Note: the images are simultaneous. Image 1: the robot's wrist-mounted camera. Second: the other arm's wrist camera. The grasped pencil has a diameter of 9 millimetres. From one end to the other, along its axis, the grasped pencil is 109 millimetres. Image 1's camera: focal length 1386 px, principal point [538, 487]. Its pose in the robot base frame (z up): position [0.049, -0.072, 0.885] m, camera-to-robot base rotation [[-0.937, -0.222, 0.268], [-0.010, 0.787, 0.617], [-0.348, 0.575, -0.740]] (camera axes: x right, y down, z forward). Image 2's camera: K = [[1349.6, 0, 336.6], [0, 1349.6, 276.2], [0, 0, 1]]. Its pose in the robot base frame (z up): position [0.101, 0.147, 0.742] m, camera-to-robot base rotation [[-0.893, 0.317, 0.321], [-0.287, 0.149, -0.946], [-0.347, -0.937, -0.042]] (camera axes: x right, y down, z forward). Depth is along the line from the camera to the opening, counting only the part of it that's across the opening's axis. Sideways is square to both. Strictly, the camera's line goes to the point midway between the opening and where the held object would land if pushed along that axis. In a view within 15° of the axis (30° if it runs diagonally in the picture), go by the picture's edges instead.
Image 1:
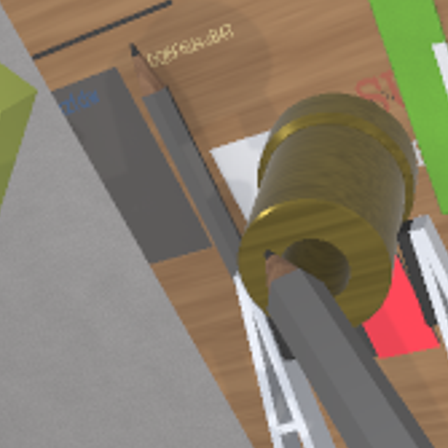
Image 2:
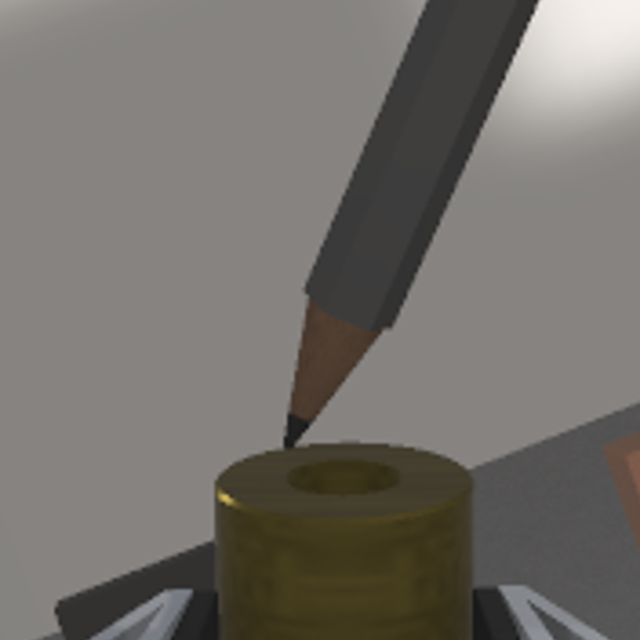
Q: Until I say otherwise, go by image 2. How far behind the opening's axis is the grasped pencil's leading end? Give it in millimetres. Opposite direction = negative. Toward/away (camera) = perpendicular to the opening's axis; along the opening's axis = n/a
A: 6
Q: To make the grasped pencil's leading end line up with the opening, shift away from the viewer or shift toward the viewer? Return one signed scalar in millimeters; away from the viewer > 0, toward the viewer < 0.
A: -6
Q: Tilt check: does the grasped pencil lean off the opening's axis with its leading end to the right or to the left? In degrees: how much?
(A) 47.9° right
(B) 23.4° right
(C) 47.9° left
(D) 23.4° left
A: D
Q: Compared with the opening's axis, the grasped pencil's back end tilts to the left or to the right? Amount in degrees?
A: 23.4° right
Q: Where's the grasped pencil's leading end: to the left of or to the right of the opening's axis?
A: Left
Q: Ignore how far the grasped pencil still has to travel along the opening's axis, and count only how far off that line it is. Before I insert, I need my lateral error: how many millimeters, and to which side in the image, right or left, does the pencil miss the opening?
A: 5 mm, left
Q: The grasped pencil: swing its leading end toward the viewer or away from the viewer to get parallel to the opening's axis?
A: Toward
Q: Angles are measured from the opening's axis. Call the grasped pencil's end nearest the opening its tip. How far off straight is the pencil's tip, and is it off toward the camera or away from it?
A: 7.1°, away from the camera
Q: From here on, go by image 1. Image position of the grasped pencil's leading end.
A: [267, 252]
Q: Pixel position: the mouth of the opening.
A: [314, 270]
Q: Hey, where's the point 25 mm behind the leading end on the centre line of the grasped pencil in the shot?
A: [316, 330]
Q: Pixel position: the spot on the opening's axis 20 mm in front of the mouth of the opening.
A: [297, 339]
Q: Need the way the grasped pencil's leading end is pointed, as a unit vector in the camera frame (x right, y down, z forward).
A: [-0.41, -0.55, 0.72]
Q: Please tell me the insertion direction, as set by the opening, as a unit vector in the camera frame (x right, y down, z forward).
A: [0.00, -0.62, 0.79]
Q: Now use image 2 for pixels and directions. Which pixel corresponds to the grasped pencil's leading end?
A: [287, 446]
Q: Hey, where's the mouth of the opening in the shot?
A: [344, 476]
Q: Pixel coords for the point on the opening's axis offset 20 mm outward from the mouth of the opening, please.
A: [340, 259]
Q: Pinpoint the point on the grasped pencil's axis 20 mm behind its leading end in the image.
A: [370, 258]
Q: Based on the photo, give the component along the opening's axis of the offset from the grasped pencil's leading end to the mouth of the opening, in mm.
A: 1
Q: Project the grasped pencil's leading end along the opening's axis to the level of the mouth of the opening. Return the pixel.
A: [287, 460]
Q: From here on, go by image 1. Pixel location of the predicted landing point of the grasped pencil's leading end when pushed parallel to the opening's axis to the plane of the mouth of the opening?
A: [268, 248]
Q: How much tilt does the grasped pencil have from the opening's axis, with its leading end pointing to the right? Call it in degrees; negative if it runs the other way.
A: -22.6
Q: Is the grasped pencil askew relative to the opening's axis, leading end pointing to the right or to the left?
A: Left
